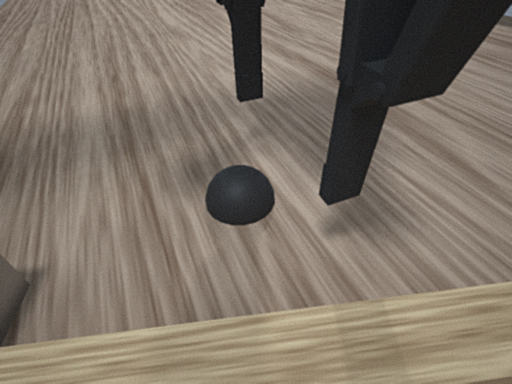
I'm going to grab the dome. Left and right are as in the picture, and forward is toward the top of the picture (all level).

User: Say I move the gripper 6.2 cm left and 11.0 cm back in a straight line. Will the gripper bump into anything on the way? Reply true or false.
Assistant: false
